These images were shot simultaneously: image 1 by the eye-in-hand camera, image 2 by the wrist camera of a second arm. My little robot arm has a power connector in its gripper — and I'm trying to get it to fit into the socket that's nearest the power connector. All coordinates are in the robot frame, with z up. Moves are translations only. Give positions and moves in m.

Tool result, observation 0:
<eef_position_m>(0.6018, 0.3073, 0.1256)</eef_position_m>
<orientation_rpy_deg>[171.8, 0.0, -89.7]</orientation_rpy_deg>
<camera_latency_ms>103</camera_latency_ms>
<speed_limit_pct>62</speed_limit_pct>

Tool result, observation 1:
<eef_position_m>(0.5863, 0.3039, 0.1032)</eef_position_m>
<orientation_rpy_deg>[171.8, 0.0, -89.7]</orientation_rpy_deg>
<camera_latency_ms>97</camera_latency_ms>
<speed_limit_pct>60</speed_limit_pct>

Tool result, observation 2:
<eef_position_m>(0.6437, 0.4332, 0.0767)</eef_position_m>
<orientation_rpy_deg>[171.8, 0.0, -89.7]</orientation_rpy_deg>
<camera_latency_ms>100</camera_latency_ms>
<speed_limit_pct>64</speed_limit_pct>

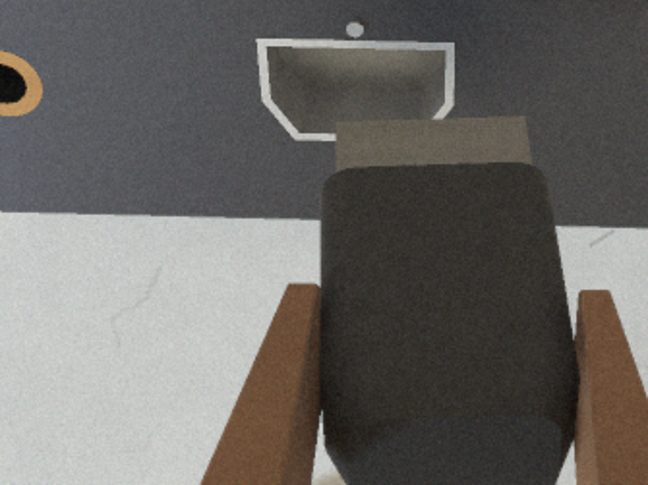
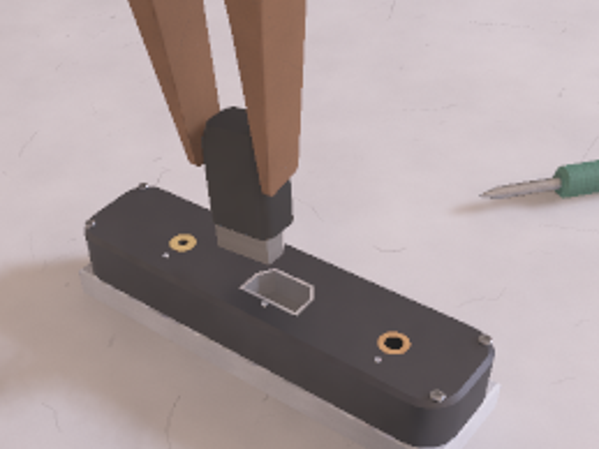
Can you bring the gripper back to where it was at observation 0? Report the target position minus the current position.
(-0.0419, -0.1259, 0.0489)
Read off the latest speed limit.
64%
